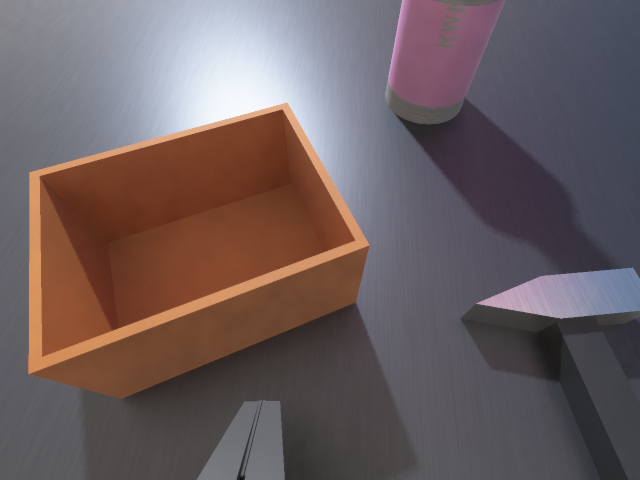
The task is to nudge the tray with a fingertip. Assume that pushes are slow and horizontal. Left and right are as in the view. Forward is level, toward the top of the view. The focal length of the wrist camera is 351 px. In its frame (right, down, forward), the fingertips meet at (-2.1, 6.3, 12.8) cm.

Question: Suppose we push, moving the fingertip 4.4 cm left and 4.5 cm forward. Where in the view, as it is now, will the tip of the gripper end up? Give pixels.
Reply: (170, 297)

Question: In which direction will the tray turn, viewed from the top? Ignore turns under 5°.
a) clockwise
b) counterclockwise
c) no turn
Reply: a

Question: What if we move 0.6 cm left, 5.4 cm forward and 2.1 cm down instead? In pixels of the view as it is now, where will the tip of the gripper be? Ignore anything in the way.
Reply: (265, 295)

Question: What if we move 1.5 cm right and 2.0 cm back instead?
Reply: (302, 479)

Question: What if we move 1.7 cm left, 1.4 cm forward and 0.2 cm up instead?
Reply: (220, 371)

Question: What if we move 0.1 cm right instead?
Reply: (265, 413)

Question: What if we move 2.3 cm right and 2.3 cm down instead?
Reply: (326, 417)
